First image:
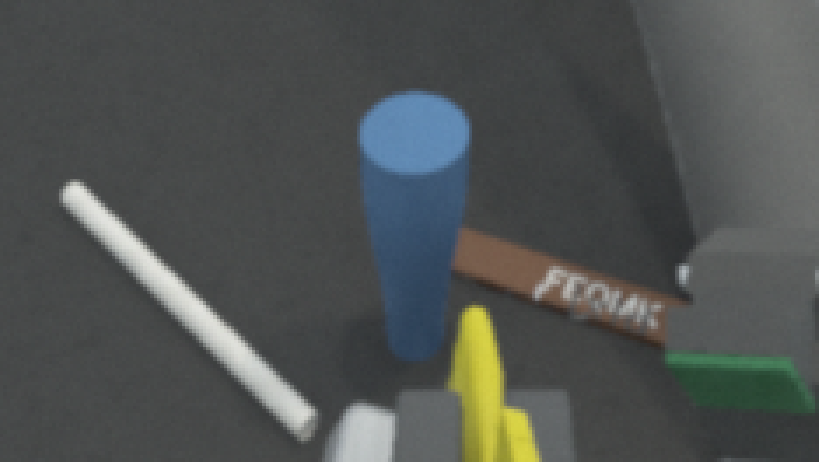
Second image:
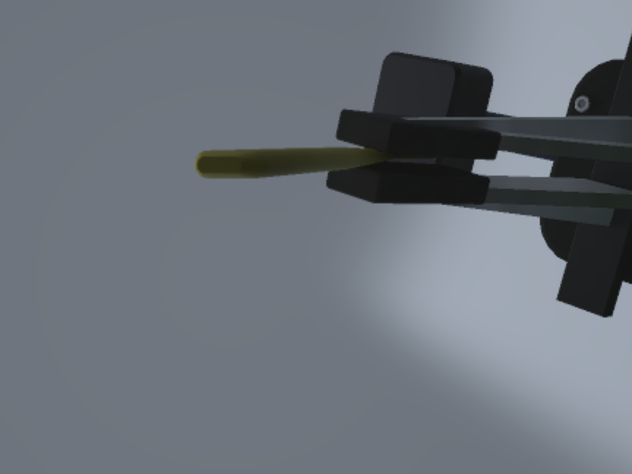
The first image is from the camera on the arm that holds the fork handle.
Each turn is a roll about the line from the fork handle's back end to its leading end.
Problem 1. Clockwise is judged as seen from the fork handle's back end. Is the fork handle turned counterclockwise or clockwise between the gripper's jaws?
Clockwise
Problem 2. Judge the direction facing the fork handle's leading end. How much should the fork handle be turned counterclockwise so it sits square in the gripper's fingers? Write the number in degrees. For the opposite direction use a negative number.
-13
